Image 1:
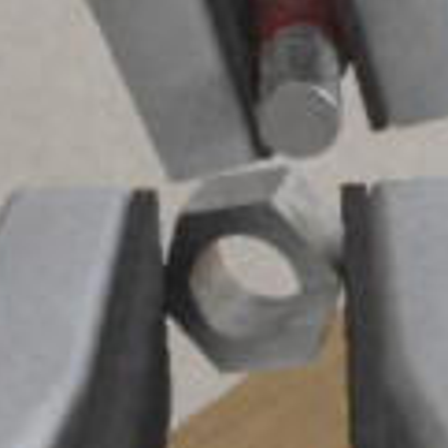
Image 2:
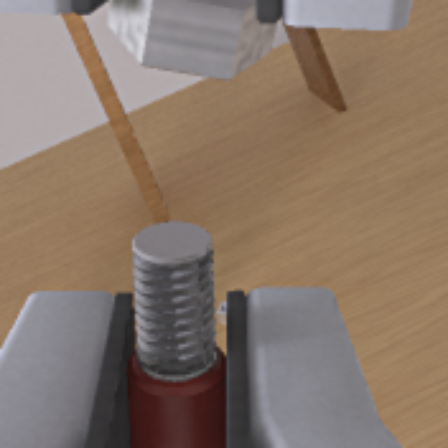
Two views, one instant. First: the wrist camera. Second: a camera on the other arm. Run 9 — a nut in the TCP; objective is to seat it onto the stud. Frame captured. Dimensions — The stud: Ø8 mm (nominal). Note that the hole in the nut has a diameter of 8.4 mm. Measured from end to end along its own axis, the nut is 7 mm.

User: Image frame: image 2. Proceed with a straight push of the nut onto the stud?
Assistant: No. Swing the nut's rear end 11 deg left and 10 deg to the far side, pivoting on its leading end. Shift the nut 0.2 cm left and 0.1 cm to the far side. Then slide it straight on.
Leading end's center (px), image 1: [269, 247]
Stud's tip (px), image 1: [299, 122]
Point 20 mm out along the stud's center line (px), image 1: [298, 248]
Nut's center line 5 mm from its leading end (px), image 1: [252, 277]
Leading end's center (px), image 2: [188, 41]
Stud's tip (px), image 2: [172, 239]
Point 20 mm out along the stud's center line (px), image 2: [164, 40]
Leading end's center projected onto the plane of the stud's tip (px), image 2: [195, 242]
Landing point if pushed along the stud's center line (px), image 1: [274, 121]
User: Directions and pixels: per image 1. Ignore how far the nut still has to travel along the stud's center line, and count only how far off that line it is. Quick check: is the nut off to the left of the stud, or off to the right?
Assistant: It's off to the left.
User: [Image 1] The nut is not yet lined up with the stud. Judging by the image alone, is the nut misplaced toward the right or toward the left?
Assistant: Toward the left
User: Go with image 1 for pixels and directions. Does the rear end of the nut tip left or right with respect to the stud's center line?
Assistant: Left
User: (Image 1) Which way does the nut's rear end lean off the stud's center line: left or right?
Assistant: Left
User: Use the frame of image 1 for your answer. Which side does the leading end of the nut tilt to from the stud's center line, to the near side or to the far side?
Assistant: Far side
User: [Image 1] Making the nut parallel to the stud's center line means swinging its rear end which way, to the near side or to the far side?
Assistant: Far side
